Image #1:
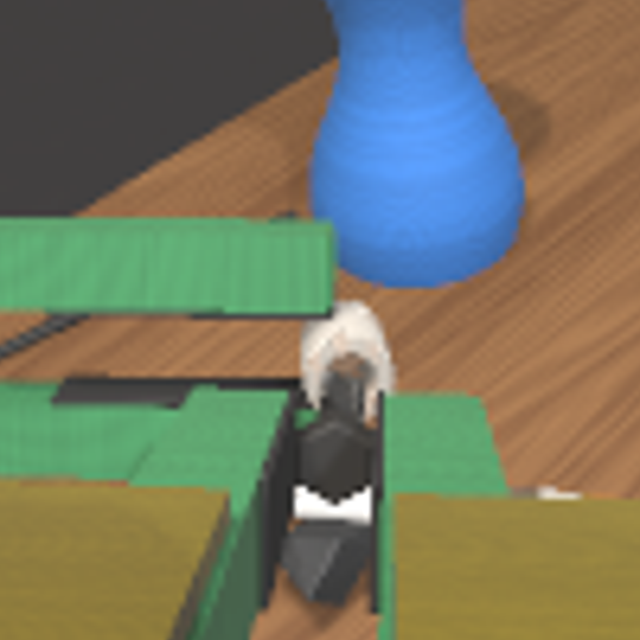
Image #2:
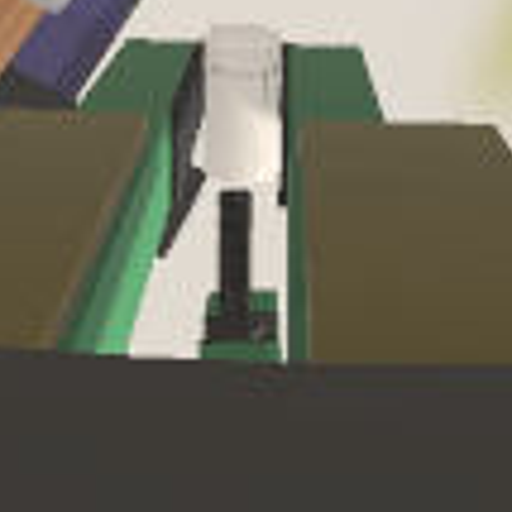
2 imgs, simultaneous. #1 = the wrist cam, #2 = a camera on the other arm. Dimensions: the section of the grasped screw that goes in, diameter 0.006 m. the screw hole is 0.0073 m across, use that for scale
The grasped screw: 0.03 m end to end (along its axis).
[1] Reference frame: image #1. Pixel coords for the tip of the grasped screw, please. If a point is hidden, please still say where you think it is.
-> (343, 393)
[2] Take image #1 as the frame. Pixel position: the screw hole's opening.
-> (349, 380)
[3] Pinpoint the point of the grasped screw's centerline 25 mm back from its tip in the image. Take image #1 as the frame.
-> (336, 452)
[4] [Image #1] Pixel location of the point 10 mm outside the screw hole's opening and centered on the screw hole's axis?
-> (354, 401)
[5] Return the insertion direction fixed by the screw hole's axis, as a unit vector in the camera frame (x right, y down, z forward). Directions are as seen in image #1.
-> [-0.08, -0.28, 0.96]
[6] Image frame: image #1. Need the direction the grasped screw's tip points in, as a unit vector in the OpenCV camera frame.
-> [0.01, -0.28, 0.96]
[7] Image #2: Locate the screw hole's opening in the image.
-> (240, 169)
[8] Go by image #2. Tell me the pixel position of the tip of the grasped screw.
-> (235, 193)
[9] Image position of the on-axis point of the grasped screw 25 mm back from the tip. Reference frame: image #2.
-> (233, 327)
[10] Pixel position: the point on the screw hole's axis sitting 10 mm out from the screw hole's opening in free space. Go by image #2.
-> (239, 223)
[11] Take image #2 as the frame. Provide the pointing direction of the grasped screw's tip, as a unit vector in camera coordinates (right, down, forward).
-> [0.03, -0.99, -0.15]
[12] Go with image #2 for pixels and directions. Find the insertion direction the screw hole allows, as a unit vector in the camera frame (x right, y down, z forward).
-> [0.03, -0.97, -0.24]
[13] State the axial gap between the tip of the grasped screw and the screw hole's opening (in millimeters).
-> 3.8 mm
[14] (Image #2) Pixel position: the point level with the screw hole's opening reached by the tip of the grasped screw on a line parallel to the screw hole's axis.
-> (236, 171)
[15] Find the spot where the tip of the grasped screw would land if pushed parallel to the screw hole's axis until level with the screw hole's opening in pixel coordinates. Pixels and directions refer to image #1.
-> (341, 385)
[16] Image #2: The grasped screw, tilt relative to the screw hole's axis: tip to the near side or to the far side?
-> far side
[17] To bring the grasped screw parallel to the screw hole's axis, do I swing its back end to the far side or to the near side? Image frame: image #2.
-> far side
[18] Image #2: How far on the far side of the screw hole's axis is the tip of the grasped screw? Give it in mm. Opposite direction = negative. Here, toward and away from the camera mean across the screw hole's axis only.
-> -1.1
